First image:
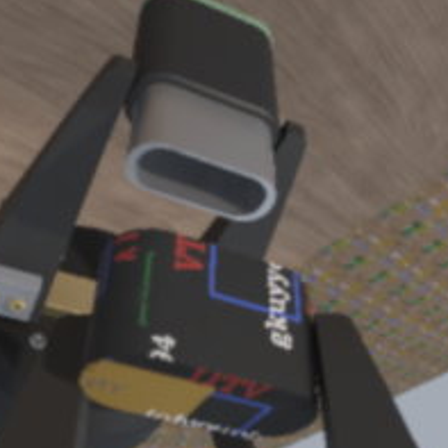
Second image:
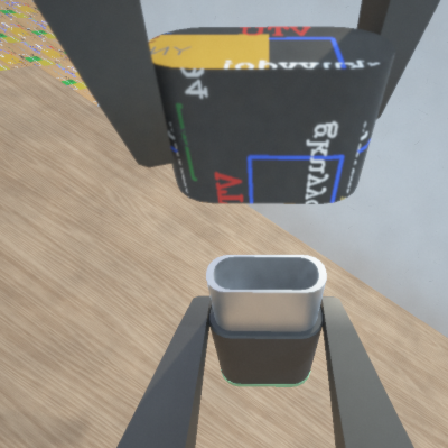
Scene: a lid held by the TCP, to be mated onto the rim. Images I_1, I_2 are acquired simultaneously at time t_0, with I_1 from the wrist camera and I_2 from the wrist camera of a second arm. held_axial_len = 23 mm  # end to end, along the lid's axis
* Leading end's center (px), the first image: [206, 278]
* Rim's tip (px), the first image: [201, 183]
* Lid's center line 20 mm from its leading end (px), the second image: [267, 70]
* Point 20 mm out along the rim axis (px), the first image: [199, 256]
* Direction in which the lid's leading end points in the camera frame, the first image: [0.05, -0.79, 0.62]
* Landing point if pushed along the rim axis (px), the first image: [208, 173]

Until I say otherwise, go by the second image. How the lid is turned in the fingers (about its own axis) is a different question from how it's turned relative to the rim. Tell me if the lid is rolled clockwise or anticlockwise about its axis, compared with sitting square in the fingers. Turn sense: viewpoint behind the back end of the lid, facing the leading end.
Clockwise
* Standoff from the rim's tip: 27.6 mm
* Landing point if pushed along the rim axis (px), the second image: [266, 263]
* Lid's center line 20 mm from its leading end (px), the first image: [202, 380]

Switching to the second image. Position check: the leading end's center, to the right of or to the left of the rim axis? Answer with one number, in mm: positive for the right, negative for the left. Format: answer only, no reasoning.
0.1

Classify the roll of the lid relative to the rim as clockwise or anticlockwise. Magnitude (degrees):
0 degrees
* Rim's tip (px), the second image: [266, 272]

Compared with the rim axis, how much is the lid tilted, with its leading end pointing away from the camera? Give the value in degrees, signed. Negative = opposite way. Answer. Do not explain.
3

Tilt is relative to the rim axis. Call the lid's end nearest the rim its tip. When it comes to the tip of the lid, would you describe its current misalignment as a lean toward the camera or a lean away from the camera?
Away

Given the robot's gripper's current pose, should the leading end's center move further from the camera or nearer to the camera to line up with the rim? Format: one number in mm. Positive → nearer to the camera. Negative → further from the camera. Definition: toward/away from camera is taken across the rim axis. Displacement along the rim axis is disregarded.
3.2

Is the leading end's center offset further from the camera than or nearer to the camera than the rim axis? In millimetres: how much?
Further, 3.2 mm
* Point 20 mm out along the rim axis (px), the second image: [266, 214]
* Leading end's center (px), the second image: [267, 176]

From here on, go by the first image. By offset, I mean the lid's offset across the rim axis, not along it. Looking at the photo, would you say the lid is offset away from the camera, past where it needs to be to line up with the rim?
No

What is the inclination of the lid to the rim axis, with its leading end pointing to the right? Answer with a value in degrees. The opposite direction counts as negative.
1

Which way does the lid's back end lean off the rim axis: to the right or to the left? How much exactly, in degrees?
Left, 1 degree
